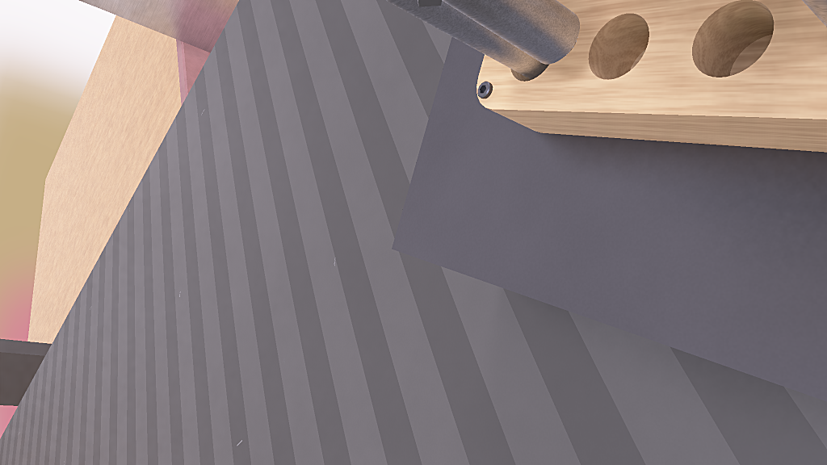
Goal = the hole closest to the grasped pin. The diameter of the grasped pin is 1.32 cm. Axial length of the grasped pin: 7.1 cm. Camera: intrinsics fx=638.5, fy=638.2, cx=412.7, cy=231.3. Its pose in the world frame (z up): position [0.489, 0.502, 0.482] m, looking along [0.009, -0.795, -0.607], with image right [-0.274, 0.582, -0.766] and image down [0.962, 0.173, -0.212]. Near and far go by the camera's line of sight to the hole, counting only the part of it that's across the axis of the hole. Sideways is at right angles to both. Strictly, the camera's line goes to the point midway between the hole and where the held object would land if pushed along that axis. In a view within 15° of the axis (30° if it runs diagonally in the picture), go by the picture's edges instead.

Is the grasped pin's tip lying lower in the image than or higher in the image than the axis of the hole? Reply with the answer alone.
Lower
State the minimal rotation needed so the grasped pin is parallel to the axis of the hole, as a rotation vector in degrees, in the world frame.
[-1, 2, 0]
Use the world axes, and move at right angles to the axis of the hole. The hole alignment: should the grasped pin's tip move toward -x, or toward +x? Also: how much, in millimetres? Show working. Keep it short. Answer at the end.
Move toward the bottom of the picture ≈ -5.8 mm, along [0.89, -0.46, 0.00]
Move away from the viewer ≈ -4.4 mm, along [-0.46, -0.89, 0.00]
x: -5.8 × 0.89 + -4.4 × -0.46 = -3.1 mm
Answer: -x, 3.1 mm
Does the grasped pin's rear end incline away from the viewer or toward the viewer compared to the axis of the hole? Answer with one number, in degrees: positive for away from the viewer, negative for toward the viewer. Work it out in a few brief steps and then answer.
Tip at x=561, y=41
20 mm back along its center line: x=503, y=2
If it were straight, that would be at x=504, y=5
The difference has a component of 2.2 px away from the viewer
At about 2.74 px/mm, that's 2.2 / 2.74 = 0.8 mm
Its rear end leans asin(0.8 / 20) = 2° that way, so its tip points toward the viewer
Answer: 2
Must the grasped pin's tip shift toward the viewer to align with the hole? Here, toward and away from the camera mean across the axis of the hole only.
Yes
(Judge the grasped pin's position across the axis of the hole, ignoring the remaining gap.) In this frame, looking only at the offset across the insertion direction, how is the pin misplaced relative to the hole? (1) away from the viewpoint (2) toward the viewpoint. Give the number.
1
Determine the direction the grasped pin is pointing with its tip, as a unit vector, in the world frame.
[0.04, 0.03, -1.00]
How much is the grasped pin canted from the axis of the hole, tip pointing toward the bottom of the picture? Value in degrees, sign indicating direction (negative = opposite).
1
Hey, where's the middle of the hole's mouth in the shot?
x=617, y=46
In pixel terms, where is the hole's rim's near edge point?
x=639, y=60
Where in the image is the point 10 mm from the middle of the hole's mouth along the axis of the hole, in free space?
x=592, y=29
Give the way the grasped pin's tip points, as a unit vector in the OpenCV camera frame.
[0.77, 0.25, 0.59]
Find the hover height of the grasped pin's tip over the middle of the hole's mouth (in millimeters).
12.1 mm
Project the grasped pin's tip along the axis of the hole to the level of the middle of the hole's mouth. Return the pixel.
x=592, y=60
